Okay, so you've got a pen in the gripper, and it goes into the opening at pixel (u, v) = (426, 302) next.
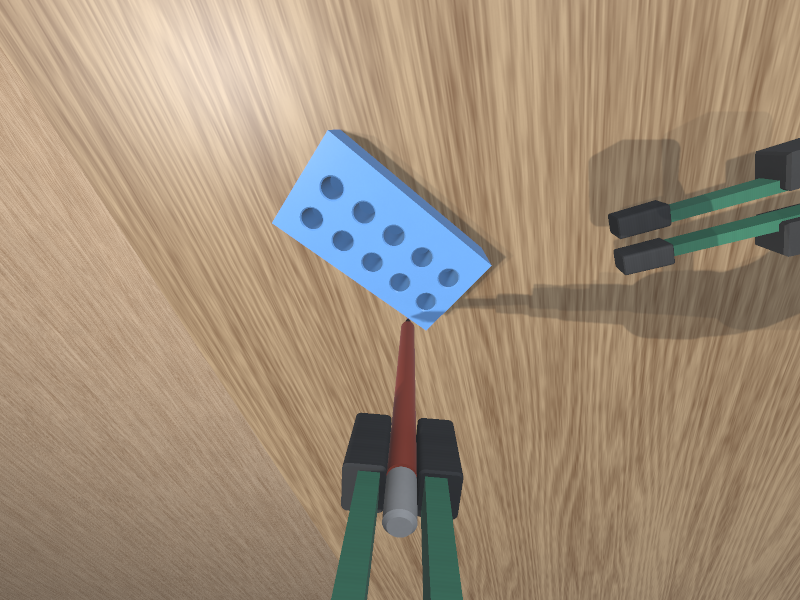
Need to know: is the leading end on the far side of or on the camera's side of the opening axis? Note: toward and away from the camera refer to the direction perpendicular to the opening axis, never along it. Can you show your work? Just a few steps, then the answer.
Leading end at [408, 318], opening at [426, 302]
Gap along the axis ≈ 3.4 mm
Pushed straight in, it lands at [408, 315]
Its miss has a component of 12.8 px away from the camera
Scale that way ≈ 1.42 px/mm
Offset = 12.8 / 1.42 = 9.0 mm
Final answer: far side
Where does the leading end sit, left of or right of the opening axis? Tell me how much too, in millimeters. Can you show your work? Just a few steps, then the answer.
Leading end at [408, 318], opening at [426, 302]
Gap along the axis ≈ 3.4 mm
Pushed straight in, it lands at [408, 315]
Its miss has a component of 18.4 px left
Scale that way ≈ 1.63 px/mm
Offset = 18.4 / 1.63 = 11.3 mm
Final answer: 11.3 mm left
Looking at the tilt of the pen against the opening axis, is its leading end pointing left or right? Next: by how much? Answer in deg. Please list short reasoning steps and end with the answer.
Leading end at [408, 318]
50 mm back along its center line: [406, 353]
If it were straight, that would be at [407, 373]
The difference has a component of 0.6 px right
At about 2.13 px/mm, that's 0.6 / 2.13 = 0.3 mm
Its rear end leans asin(0.3 / 50) = 0° that way
Final answer: 0°
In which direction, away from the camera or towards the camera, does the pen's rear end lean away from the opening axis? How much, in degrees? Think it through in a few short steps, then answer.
If it were straight, the pen would be seen about 32° from end-on
It's seen about 19° from end-on
Its rear end leans 32 - 19 = 13° towards the camera, so its leading end points away from the camera
Final answer: 13° towards
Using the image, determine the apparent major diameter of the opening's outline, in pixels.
19
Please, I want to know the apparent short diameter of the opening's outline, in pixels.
17
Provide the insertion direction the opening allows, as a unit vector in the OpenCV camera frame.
[0.03, -0.47, 0.88]
